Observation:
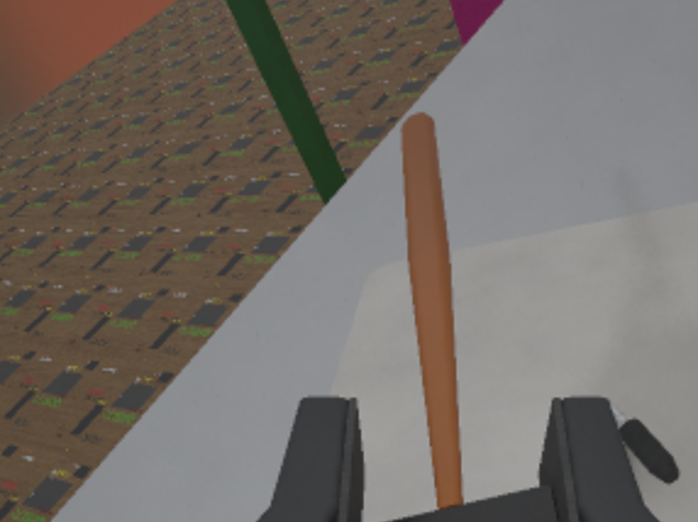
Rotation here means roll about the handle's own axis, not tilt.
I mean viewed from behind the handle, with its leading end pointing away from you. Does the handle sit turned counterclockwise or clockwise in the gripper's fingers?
counterclockwise
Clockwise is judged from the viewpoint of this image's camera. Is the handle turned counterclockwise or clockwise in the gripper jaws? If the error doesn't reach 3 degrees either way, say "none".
counterclockwise
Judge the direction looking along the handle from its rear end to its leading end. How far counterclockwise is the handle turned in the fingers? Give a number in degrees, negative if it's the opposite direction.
+19
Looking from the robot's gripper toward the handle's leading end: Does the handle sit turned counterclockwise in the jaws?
yes
